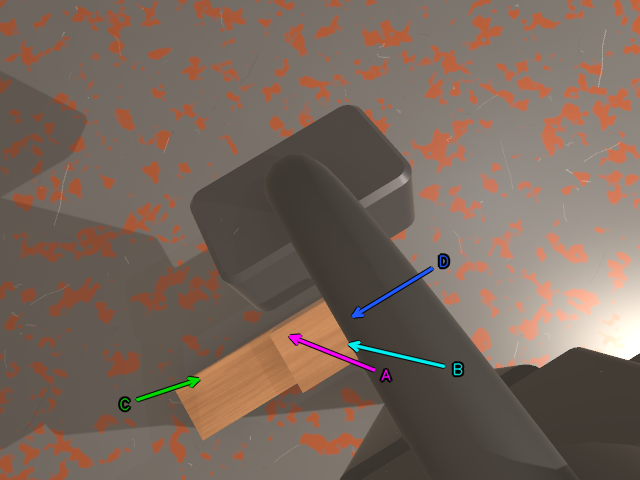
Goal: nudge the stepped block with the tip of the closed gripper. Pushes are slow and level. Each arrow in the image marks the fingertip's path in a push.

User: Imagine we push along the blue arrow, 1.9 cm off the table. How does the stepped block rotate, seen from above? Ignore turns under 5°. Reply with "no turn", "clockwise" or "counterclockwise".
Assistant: no turn
